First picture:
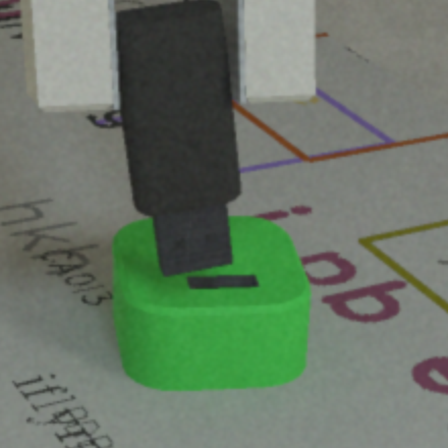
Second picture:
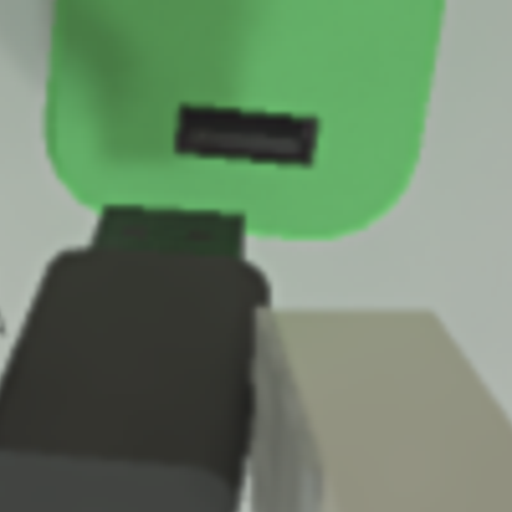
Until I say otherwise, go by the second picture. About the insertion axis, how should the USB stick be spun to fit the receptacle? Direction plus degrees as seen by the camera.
CW 5.1°
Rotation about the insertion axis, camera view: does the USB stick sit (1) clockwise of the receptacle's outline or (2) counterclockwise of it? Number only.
2
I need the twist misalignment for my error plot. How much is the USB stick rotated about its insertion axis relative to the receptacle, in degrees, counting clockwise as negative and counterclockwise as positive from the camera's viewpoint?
5.1°
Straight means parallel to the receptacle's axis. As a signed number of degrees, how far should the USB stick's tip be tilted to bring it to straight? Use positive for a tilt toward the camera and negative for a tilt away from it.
+1.9°
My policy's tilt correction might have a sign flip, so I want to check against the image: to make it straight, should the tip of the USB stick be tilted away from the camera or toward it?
The tip should be tilted toward the camera.
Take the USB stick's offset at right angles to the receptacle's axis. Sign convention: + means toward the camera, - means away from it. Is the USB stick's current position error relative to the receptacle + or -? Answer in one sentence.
The error is -.
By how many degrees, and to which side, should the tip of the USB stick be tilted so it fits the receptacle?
7.5° to the left
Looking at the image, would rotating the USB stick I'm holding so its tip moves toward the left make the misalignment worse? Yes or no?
No
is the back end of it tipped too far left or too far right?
left
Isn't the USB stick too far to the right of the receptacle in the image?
No
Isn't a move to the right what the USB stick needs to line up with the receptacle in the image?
Yes
